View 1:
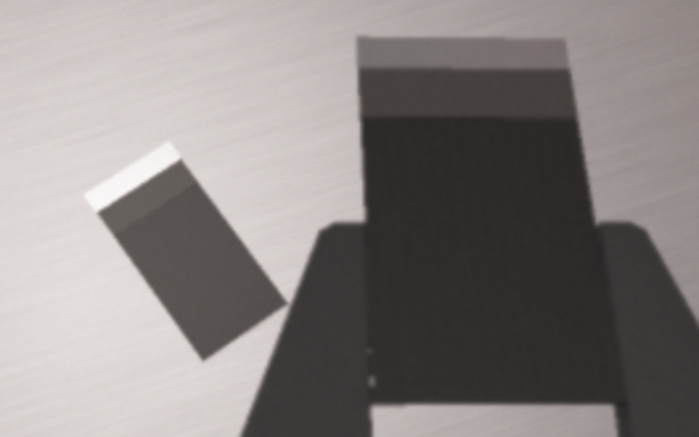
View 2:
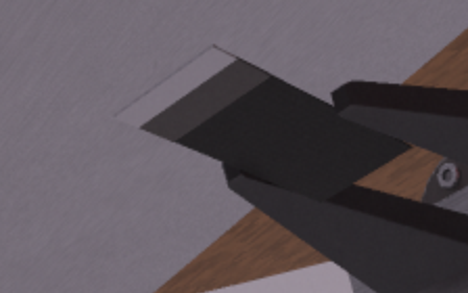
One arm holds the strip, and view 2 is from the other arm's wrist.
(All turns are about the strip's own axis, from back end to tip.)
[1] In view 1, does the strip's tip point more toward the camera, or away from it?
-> away
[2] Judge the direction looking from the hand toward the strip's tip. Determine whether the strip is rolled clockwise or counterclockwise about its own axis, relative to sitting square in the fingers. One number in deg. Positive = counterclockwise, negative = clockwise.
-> 0
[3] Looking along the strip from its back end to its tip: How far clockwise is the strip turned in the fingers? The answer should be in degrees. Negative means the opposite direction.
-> 0
